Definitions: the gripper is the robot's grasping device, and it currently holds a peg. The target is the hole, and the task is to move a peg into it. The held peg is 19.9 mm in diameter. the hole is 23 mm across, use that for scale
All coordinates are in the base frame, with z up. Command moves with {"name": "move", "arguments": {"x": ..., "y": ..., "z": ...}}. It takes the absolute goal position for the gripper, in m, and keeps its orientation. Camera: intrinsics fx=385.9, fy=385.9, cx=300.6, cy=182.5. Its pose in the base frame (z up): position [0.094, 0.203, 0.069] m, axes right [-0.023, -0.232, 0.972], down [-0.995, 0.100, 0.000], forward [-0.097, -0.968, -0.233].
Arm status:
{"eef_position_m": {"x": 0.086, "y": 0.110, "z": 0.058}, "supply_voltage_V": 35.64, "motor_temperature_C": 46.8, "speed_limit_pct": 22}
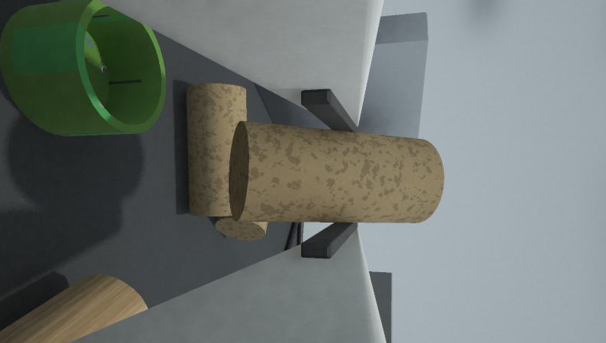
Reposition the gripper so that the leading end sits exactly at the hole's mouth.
{"name": "move", "arguments": {"x": 0.107, "y": 0.112, "z": 0.036}}
